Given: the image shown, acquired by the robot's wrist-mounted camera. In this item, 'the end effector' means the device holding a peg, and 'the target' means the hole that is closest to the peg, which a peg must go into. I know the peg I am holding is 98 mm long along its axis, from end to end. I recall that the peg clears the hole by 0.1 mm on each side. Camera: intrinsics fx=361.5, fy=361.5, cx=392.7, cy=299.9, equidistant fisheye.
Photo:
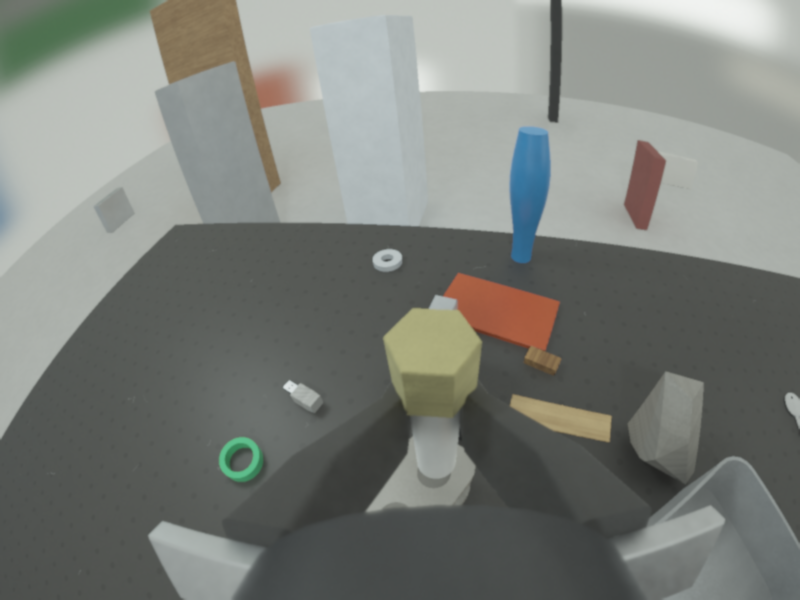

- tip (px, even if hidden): (436, 461)
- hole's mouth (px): (433, 472)
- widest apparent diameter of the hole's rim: 34 px
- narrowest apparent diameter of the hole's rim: 31 px
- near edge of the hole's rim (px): (434, 488)
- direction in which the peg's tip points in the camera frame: [0.11, 0.72, 0.68]
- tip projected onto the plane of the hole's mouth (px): (436, 477)
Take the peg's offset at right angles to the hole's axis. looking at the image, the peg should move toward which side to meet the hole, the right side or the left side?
the left side
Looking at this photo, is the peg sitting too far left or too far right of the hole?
It's sitting too far right.
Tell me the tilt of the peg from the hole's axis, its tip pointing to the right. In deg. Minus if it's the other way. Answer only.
0
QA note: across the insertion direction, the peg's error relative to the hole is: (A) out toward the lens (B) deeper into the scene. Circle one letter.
A
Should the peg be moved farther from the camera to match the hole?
Yes
